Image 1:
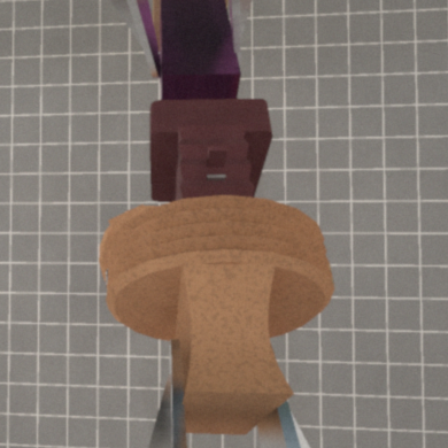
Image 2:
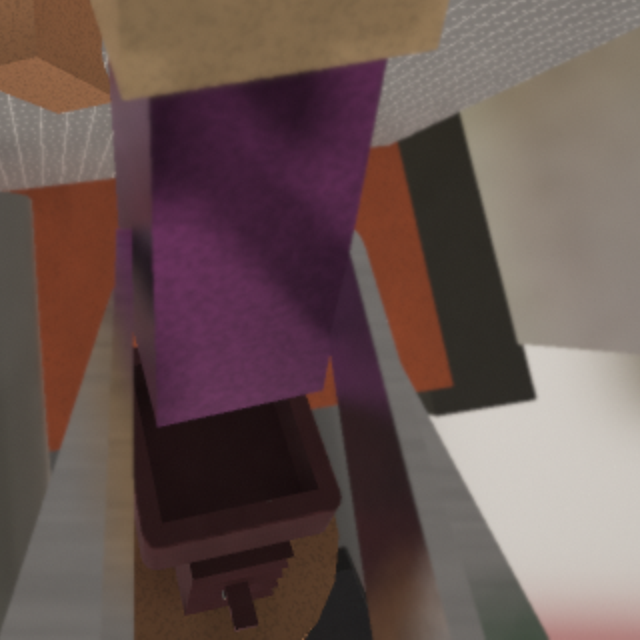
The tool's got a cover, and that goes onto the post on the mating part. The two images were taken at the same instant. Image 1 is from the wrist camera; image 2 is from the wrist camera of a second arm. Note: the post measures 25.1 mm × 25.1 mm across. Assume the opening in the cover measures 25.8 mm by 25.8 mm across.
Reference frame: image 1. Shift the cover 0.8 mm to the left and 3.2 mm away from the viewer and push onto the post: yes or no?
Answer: No. Tilt the cover's back end 8° toward the viewer, pivoting on its leading end. Then make that move, and slide it straight on.

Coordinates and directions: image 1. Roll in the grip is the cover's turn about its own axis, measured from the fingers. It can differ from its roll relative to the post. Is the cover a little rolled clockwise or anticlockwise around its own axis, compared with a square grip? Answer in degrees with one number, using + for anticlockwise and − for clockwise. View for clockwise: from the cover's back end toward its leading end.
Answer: 0
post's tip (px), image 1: (198, 107)
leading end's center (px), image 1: (204, 138)
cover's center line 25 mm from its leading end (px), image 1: (208, 206)
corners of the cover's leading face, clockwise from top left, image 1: (150, 99), (268, 97), (249, 171), (151, 172)
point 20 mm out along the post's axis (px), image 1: (202, 145)
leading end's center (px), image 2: (219, 424)
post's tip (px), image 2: (216, 335)
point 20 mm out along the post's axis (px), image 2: (212, 404)
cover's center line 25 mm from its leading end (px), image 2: (208, 475)
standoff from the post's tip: 20.6 mm
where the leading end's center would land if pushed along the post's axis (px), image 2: (223, 353)
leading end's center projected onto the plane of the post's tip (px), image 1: (199, 99)
